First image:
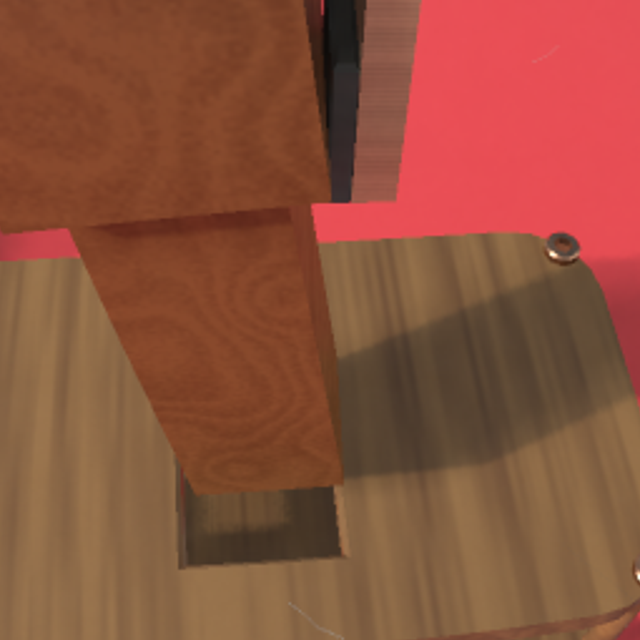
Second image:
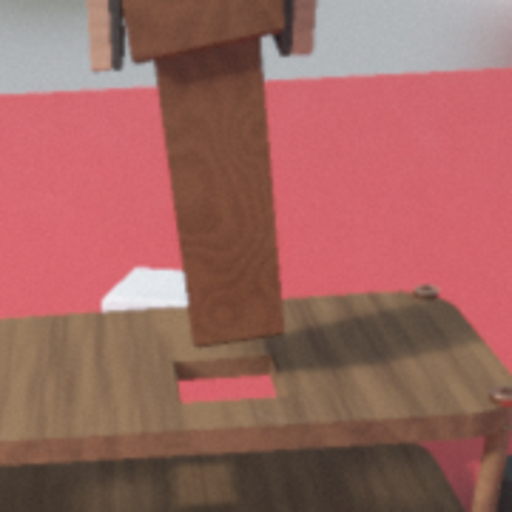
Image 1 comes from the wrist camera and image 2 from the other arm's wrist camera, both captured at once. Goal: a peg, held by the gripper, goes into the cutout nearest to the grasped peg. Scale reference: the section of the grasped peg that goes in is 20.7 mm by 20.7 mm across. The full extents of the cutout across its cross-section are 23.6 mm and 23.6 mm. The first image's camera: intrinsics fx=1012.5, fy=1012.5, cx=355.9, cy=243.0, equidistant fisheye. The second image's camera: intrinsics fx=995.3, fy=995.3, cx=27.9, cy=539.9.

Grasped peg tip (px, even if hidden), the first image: (269, 429)
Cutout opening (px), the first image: (258, 487)
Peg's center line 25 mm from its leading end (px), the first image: (240, 333)
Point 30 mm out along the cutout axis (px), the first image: (250, 382)
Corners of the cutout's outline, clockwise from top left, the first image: (179, 425), (328, 415), (344, 553), (183, 564)
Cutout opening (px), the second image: (227, 376)
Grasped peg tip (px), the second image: (236, 325)
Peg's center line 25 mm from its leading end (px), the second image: (224, 222)
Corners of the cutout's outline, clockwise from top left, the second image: (174, 358), (270, 352), (285, 394), (181, 401)
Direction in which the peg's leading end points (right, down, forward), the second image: [0.22, 0.81, 0.55]
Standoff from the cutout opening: 11.0 mm
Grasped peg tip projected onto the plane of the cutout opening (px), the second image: (235, 368)
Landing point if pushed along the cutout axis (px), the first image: (271, 464)
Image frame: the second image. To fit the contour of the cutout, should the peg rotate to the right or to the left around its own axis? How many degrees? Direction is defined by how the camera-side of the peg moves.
3 degrees right
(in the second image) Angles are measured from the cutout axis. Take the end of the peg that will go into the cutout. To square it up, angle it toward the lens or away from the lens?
Toward the lens
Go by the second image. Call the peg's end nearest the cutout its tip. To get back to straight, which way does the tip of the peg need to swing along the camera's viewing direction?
Toward the camera
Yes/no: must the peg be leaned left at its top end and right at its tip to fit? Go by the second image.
no
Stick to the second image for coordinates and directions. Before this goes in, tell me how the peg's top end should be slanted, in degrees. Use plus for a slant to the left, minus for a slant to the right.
-7°
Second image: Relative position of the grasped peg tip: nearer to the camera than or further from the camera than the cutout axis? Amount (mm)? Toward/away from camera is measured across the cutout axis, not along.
4.1 mm further
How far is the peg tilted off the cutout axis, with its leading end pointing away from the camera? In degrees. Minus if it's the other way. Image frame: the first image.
1
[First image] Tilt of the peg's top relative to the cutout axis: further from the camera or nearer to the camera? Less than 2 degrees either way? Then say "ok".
ok
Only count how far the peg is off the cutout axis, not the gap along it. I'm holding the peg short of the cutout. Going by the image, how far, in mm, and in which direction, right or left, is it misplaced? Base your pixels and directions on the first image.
2.2 mm, right
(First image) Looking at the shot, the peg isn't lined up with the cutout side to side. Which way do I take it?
Left
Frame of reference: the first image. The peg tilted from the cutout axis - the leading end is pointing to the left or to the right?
Right
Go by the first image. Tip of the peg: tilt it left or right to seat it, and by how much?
Left by 7°
